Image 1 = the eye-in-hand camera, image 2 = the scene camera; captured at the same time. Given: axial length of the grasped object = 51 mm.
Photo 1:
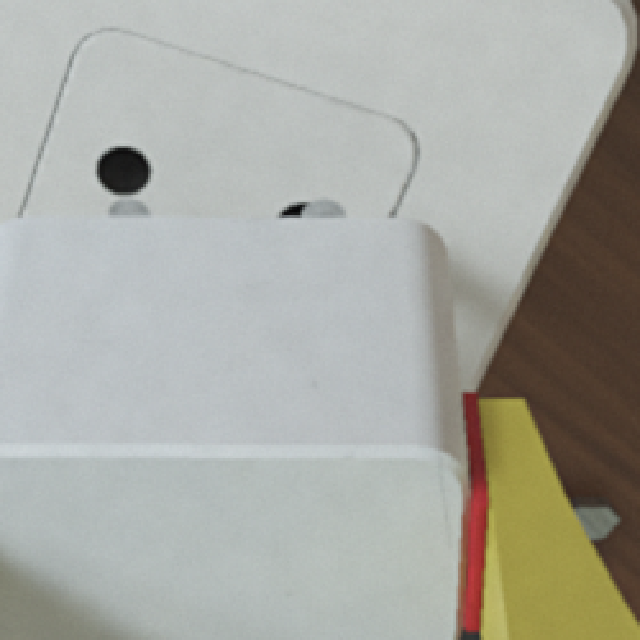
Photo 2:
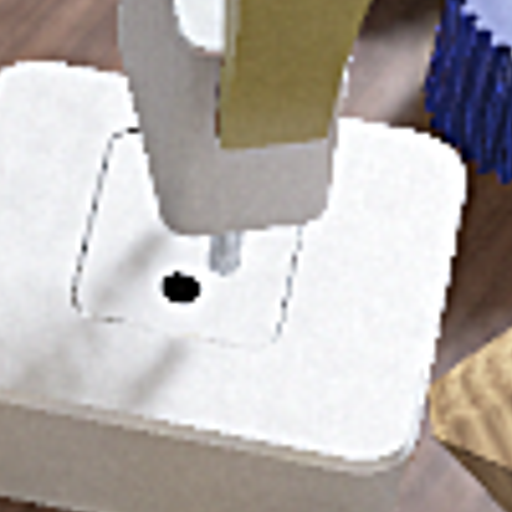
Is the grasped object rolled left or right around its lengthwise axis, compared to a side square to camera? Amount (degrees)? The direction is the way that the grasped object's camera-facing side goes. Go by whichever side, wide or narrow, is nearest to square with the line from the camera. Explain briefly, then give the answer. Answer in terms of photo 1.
Across its leading end, its midline runs from (108, 214) to (345, 215)
Square to the camera, that would run from (108, 205) to (344, 224)
So it's rolled about 5° left
So: left, 5°
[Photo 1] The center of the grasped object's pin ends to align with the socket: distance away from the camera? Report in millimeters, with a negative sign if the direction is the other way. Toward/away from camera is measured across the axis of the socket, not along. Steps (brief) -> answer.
Photo 1: leading end at (226, 214), socket at (214, 199)
Photo 2: leading end at (210, 214), socket at (192, 237)
Let g be the gap along the axis, d the offset away from photo 1's camera, and s the offset to the right in photo 1
s ≈ 1.3 mm
In photo 1 it looks 1.5 mm out along the axis: 0.46 g + 0.89 d - 0.01 s = 1.5
In photo 2 it looks 3.4 mm out along the axis: 0.67 g - 0.2 d - 0.71 s = 3.4
Solving: g = 6.0 mm, d = -1.4 mm
So: +1.4
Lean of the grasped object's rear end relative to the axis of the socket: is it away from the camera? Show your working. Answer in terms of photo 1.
Leading end at (226, 214)
50 mm back along its center line: (199, 554)
If it were straight, that would be at (218, 522)
The difference has a component of 33.1 px away from the camera
At about 10.51 px/mm, that's 33.1 / 10.51 = 3.1 mm
Its rear end leans asin(3.1 / 50) = 4° that way, so its leading end points towards the camera
So: yes
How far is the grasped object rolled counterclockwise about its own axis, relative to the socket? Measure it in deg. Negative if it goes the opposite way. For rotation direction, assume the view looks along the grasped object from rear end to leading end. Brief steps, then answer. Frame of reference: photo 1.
Across its leading end, its midline runs from (108, 214) to (345, 215)
Matched to the socket, that would run from (113, 179) to (338, 249)
So it's rolled about 20° counterclockwise
So: +20
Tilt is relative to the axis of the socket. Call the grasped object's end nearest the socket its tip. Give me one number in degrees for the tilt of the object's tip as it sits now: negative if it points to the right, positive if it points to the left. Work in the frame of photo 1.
-2°
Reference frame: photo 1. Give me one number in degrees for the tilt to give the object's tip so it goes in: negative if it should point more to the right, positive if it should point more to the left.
+2°
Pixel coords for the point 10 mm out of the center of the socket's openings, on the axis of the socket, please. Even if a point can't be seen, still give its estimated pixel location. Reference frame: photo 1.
(212, 246)
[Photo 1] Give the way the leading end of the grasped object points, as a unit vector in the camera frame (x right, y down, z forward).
[0.01, -0.55, 0.83]
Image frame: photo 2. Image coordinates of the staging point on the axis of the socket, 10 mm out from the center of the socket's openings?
(203, 187)
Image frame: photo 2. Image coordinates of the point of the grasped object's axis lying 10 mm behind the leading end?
(216, 162)
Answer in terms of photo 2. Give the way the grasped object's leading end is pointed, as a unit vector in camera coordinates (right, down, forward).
[0.06, 0.55, 0.84]
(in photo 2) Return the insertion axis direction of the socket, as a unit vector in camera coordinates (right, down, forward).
[-0.01, 0.53, 0.85]
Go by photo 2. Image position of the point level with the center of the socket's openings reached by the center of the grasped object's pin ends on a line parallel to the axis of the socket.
(204, 244)
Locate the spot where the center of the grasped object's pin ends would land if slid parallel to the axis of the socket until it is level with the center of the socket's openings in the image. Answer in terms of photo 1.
(227, 187)
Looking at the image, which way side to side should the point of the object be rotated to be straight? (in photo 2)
Left
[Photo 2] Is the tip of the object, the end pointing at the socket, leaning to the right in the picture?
Yes
